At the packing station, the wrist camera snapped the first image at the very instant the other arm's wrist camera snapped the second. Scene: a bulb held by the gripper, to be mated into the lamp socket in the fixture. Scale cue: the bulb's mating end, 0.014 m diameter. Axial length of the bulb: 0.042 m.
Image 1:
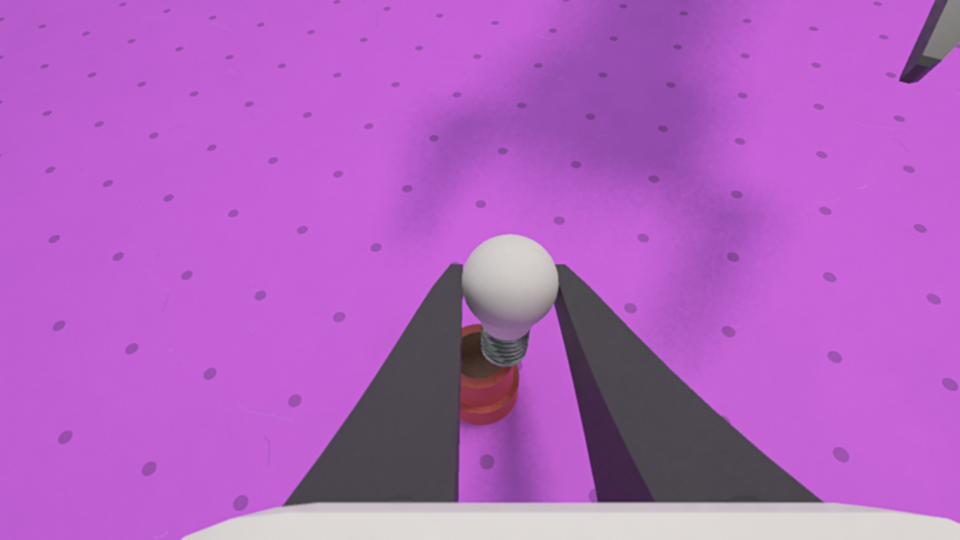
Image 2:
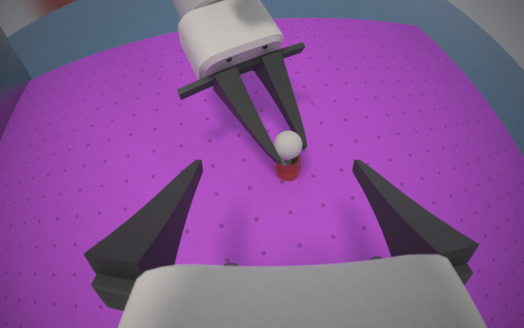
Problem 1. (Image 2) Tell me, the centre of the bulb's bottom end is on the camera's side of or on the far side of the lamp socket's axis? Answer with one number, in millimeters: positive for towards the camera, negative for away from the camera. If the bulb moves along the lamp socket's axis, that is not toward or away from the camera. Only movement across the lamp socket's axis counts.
+5.6

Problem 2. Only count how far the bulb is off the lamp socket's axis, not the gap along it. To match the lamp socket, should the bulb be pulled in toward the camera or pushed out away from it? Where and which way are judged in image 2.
Pushed out

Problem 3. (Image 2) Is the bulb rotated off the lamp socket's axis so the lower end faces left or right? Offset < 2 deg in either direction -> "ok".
Left

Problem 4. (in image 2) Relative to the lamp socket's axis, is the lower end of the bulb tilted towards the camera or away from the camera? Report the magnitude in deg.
7 deg away

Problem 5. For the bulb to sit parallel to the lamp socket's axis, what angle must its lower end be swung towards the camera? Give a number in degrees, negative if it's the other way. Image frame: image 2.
+7

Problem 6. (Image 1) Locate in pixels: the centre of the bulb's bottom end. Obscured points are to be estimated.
(504, 347)

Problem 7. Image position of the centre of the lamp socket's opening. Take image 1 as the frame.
(478, 354)

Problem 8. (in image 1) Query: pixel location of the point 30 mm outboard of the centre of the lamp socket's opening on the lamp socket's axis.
(474, 302)

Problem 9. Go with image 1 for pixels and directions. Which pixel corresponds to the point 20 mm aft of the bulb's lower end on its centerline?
(507, 305)

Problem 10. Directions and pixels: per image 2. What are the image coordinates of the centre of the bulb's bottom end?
(284, 159)

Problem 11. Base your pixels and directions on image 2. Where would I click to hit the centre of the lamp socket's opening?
(290, 157)

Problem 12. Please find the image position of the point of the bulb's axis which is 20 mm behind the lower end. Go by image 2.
(286, 149)

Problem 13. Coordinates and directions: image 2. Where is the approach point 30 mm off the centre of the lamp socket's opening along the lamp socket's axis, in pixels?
(293, 139)

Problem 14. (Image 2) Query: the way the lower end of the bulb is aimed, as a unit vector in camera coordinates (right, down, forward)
[-0.03, 0.40, 0.91]

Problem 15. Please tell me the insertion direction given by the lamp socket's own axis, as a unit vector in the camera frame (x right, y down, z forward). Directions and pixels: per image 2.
[-0.01, 0.52, 0.85]

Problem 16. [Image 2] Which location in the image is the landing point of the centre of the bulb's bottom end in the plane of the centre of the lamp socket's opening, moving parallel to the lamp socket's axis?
(283, 161)

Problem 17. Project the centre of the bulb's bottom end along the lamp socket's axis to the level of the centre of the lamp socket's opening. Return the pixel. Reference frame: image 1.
(504, 352)
